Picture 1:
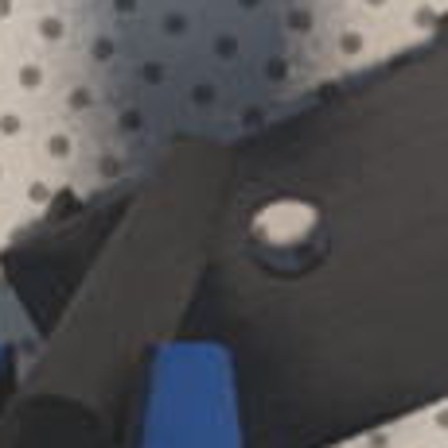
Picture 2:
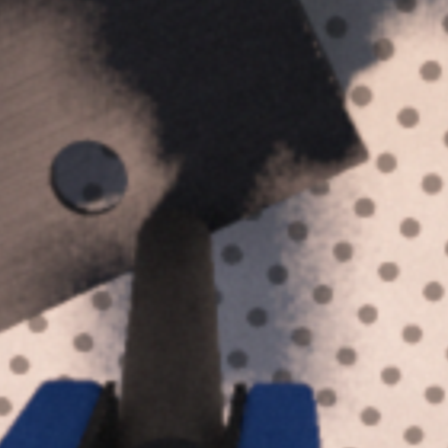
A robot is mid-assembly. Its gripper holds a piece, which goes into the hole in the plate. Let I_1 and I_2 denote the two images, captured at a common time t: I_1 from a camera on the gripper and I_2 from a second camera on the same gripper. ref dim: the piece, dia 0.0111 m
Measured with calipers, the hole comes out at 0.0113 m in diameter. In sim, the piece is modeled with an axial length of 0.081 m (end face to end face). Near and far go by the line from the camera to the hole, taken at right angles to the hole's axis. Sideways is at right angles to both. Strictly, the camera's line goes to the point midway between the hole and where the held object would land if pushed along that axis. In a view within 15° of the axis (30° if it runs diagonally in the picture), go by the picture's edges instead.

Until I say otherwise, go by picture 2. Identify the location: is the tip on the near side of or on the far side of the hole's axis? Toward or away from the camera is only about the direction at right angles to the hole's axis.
Far side
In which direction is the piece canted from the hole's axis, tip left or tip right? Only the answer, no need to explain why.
Left
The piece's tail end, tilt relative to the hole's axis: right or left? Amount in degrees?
6 degrees right
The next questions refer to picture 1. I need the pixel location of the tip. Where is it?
[198, 174]
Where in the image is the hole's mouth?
[289, 241]
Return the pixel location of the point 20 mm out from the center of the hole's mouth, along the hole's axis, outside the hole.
[290, 296]
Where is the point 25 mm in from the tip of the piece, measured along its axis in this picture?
[166, 237]
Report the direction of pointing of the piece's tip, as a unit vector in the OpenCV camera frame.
[0.11, -0.32, 0.94]
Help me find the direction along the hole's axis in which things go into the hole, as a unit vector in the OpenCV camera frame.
[0.00, -0.33, 0.95]
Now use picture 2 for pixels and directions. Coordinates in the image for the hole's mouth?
[88, 178]
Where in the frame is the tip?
[174, 245]
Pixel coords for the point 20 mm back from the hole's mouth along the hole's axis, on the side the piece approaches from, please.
[61, 214]
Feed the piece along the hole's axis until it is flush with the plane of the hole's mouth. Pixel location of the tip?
[174, 243]
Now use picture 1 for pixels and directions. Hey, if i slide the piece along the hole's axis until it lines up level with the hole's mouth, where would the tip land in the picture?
[198, 173]
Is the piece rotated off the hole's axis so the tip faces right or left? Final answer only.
Right
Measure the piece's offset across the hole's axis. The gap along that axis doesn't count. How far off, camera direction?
9 mm too close to the camera.
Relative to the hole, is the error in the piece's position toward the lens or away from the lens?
Toward the lens
